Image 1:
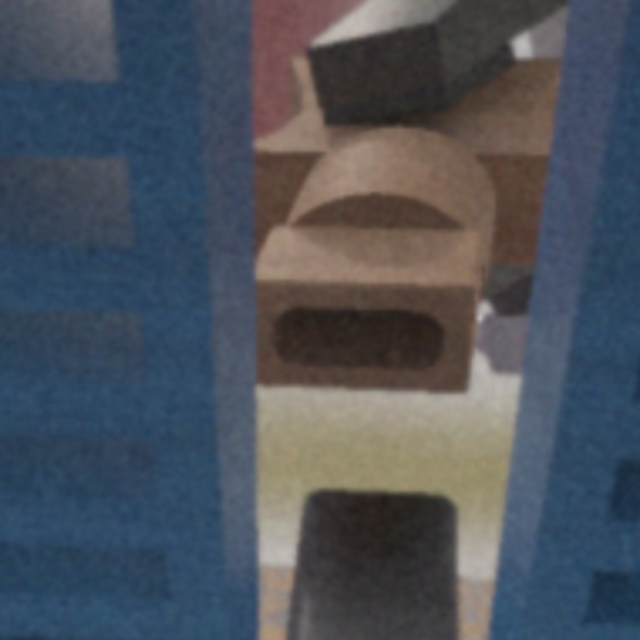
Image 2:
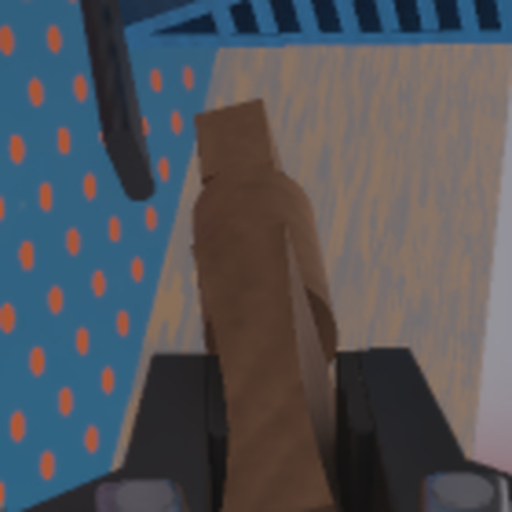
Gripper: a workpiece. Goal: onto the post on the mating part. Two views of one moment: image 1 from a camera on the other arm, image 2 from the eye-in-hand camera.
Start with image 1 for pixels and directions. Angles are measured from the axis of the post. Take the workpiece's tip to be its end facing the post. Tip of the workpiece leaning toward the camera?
Yes
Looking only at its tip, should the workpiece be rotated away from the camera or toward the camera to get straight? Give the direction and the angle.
Away from the camera, 4°
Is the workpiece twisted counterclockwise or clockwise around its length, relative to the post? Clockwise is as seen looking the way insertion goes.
clockwise
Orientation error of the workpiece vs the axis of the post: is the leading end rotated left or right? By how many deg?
left, 5°
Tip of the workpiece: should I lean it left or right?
Right.
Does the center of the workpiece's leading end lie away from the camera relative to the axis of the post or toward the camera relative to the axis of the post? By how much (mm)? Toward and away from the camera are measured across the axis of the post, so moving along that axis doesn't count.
toward, 12.8 mm
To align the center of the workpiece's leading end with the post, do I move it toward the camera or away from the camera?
away
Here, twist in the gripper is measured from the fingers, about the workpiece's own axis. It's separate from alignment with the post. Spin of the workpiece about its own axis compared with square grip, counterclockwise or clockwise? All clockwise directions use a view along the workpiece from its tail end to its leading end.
counterclockwise
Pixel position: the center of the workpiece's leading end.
x=357, y=339
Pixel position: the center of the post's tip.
x=379, y=511
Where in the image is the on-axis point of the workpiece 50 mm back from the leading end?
x=417, y=141
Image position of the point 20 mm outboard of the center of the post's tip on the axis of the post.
x=386, y=386
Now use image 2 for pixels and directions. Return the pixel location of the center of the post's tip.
x=130, y=166
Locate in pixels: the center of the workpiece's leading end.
x=244, y=159
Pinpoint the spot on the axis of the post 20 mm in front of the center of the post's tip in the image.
x=152, y=289
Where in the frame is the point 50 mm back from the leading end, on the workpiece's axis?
x=295, y=496
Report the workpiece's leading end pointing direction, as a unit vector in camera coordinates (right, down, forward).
[-0.07, -0.64, 0.76]
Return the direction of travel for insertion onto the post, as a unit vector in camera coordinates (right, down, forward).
[-0.15, -0.68, 0.72]
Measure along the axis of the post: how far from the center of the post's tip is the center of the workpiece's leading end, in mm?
2.3 mm
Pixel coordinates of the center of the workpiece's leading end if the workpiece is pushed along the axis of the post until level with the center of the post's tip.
x=240, y=146
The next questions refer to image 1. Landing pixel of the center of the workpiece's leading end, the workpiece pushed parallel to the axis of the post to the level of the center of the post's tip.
x=356, y=354
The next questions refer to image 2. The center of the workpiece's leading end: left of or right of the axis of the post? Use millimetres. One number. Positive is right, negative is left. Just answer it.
+13.1
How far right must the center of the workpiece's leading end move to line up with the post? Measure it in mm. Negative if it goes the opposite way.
-13.1
